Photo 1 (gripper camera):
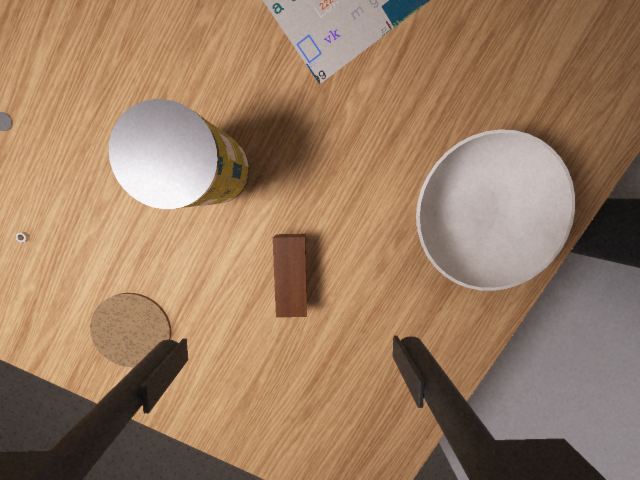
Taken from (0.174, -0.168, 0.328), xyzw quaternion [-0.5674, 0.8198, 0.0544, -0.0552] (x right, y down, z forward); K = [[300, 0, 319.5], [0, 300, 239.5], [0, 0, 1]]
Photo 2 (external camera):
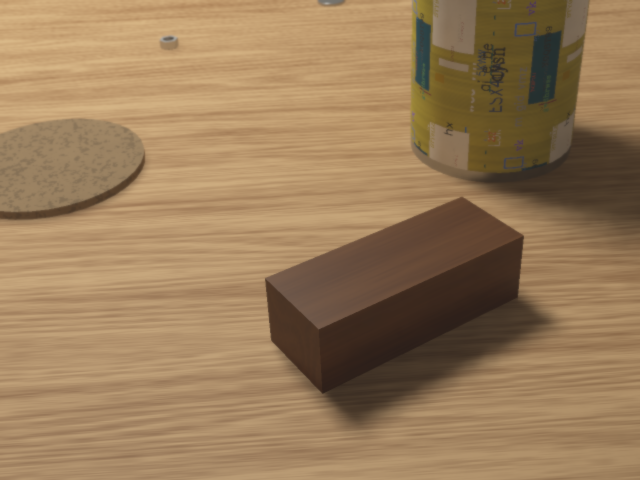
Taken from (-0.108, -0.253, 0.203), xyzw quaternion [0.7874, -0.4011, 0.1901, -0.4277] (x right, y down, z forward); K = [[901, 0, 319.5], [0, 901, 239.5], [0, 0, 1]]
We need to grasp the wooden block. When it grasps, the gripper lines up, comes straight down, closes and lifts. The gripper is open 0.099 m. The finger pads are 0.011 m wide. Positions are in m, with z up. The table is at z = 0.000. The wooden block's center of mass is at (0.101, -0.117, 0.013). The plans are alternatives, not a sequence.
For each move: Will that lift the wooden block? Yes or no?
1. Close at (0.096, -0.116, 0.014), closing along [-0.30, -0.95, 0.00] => Yes
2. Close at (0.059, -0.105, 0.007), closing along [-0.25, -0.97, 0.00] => Yes
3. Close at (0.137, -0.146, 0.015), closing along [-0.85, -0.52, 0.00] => No
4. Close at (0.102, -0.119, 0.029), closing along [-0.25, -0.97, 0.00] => No
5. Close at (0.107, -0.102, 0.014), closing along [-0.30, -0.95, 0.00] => Yes
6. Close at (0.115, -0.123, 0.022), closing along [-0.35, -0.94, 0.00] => Yes
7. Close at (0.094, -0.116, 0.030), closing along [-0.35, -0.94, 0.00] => No
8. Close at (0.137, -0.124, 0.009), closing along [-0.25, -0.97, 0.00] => Yes
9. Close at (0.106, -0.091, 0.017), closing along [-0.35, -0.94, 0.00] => Yes
